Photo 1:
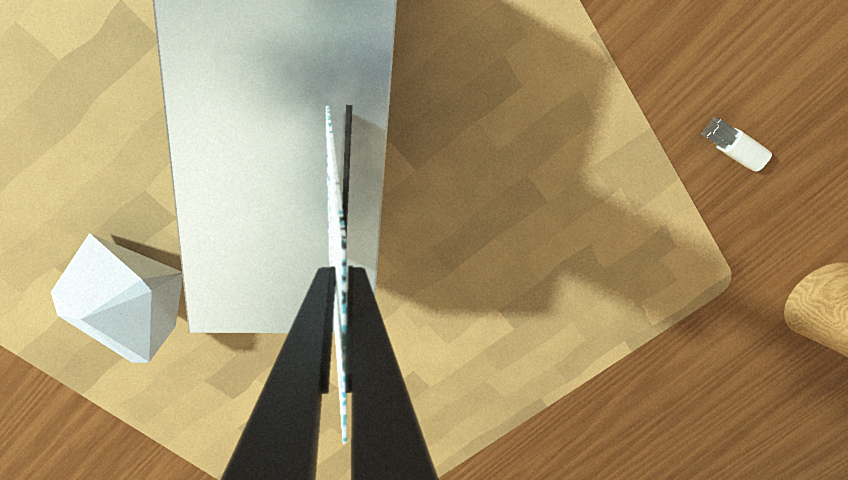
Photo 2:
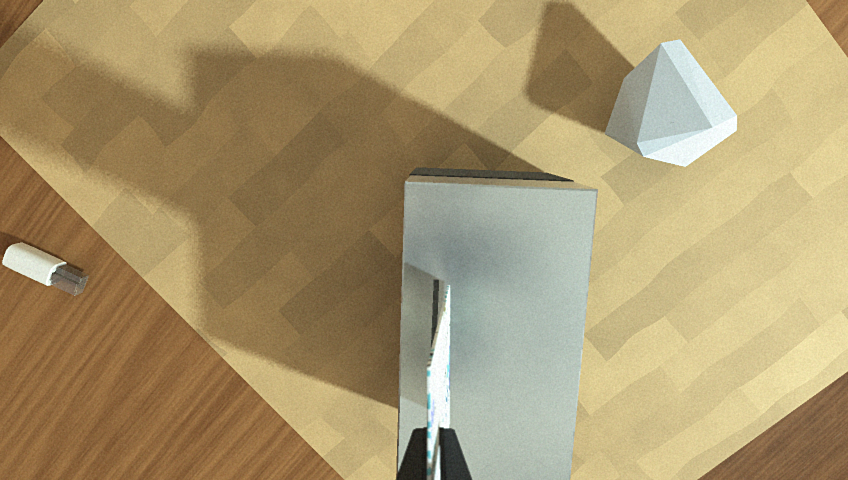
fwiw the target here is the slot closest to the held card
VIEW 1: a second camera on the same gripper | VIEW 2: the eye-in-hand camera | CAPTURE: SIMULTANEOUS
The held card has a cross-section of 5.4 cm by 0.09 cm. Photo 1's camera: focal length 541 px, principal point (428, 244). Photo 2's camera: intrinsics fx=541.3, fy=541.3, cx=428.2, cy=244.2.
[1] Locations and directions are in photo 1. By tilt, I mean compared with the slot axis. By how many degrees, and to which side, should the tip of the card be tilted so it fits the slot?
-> 4° to the right
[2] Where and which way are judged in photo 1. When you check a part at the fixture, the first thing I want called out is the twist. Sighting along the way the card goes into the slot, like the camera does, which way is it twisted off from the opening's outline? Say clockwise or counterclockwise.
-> counterclockwise
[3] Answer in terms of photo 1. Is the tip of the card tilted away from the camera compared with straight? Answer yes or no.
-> no
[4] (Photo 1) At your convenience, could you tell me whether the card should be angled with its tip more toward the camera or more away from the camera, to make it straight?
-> Away
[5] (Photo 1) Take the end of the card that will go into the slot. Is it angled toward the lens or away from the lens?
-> Toward the lens
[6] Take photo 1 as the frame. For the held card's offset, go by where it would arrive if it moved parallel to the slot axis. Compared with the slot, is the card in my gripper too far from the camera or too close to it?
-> It's too close to the camera.
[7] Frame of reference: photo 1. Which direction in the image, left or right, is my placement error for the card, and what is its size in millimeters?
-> Left, 6 mm
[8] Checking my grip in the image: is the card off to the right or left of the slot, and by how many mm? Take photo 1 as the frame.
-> Left, 6 mm
